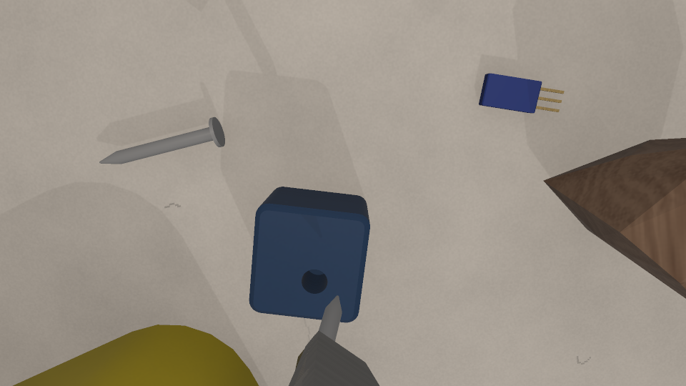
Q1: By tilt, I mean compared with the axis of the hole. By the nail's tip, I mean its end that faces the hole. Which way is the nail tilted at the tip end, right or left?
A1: Right
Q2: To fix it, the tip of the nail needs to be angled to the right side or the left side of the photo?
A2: It needs to be angled to the left side.
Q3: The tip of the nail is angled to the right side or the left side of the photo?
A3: It is angled to the right side.
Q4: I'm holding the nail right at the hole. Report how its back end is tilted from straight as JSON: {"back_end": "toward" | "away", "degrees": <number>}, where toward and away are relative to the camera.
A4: {"back_end": "away", "degrees": 10}
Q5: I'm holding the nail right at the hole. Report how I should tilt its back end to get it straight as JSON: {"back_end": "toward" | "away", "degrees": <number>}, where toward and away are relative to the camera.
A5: {"back_end": "toward", "degrees": 10}
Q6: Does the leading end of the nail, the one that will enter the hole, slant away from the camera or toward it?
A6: toward
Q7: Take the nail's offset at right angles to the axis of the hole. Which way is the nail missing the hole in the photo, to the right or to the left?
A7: It's missing it to the right.
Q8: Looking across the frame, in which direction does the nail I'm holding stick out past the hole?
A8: To the right.
